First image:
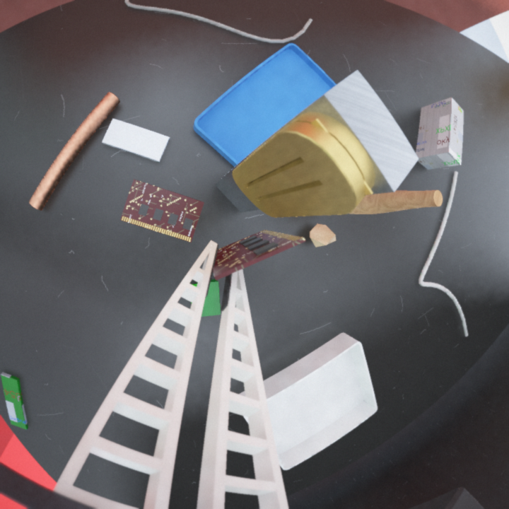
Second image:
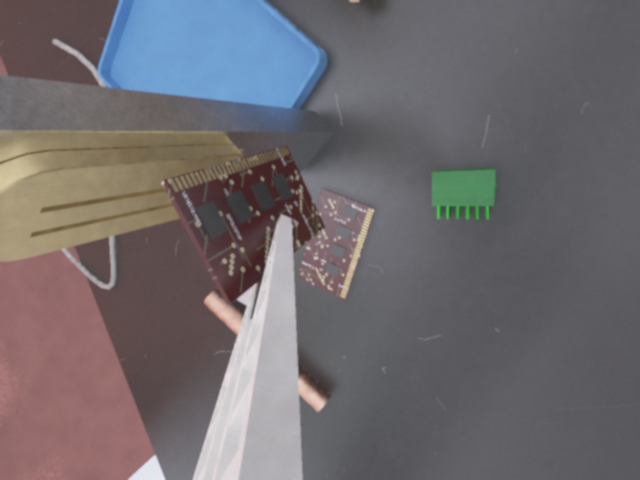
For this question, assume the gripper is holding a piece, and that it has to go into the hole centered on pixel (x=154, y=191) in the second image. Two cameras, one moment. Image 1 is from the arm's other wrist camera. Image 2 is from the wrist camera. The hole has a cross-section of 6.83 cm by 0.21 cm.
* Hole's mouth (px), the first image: (280, 193)
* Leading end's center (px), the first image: (280, 233)
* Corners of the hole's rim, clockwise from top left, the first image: (255, 198), (317, 180), (321, 185), (257, 200)
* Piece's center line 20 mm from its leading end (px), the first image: (244, 249)
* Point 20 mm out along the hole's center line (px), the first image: (247, 225)
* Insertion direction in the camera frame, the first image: [0.69, -0.71, 0.13]
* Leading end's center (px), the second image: (237, 159)
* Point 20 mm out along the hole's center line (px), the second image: (193, 238)
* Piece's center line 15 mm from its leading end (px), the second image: (257, 199)
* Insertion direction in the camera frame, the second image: [-0.66, -0.75, 0.12]
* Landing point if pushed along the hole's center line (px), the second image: (225, 145)
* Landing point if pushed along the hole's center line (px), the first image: (289, 224)
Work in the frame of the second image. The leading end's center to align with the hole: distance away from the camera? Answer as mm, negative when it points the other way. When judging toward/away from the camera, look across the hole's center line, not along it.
-5
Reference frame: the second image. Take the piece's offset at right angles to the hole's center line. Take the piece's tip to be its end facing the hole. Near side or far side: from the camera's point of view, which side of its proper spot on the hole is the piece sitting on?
Far side
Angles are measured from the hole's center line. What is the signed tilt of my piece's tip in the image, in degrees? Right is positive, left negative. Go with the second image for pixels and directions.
13.4°
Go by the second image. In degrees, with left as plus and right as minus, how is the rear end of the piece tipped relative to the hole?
+13.4°
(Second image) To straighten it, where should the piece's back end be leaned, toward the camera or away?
It should be leaned toward the camera.
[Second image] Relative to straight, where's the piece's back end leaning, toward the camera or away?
It's leaning away from the camera.
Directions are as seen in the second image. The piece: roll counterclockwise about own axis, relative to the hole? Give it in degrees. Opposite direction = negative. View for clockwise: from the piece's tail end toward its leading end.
+2.1
